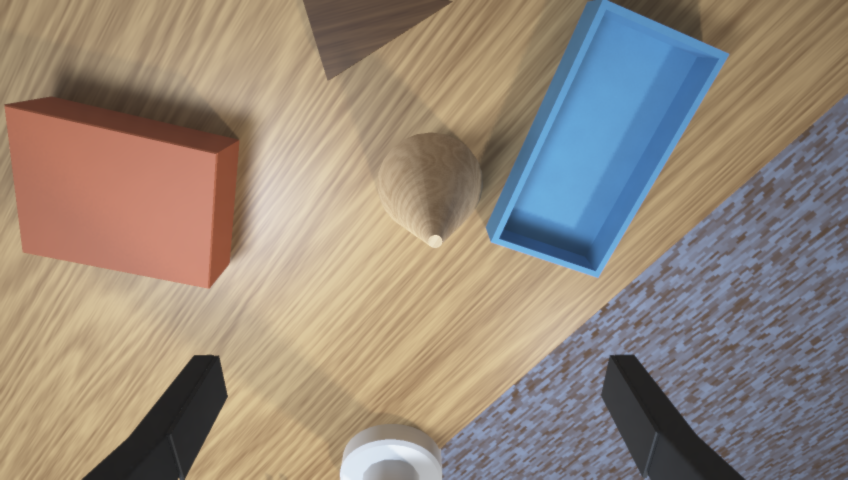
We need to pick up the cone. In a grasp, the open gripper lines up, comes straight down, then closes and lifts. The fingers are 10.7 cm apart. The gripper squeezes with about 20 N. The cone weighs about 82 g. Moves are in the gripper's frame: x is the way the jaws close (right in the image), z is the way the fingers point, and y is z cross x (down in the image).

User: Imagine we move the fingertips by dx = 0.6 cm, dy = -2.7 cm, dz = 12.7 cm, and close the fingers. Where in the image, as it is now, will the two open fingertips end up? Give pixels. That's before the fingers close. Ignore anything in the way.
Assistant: (323, 164) and (533, 166)

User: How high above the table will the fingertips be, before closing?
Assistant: 7.1 cm

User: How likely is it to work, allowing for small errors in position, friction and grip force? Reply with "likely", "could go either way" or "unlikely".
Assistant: unlikely

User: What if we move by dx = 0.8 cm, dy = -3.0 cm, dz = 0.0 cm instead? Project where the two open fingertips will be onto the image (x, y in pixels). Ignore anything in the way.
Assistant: (236, 282) and (656, 283)

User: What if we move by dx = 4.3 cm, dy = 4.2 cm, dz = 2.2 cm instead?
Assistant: (385, 426) and (679, 425)
